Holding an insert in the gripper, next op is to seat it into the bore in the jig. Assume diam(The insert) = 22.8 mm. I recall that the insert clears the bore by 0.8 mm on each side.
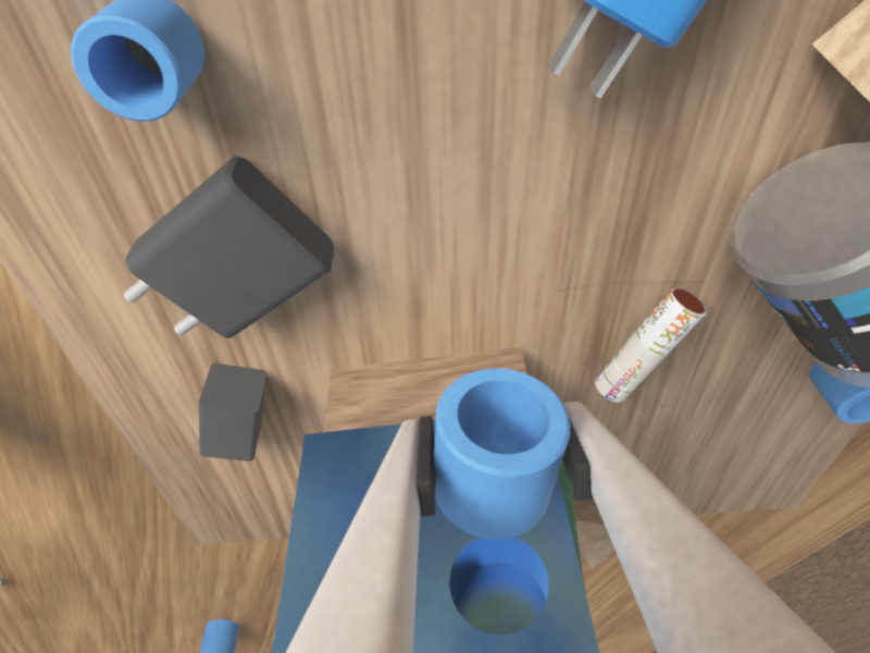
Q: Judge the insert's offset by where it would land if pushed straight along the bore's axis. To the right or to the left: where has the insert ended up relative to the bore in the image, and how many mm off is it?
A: To the right, 0.6 mm
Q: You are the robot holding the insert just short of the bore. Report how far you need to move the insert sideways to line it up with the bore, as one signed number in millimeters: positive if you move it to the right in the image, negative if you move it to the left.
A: -0.6 mm
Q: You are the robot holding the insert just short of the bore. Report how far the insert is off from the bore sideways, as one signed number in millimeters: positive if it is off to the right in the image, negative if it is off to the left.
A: +0.6 mm
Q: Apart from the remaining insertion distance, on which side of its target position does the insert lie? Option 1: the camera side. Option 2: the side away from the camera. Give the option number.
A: 2
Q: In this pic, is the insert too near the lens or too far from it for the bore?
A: Too far
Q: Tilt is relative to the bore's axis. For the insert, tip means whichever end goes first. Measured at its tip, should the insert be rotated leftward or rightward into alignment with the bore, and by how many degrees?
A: Rightward, 8.2°
